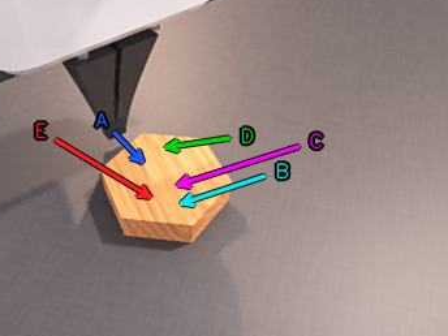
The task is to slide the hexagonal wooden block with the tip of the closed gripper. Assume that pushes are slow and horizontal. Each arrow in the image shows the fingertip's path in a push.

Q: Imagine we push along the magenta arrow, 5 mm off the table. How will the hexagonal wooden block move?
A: It slides along with almost no turn.
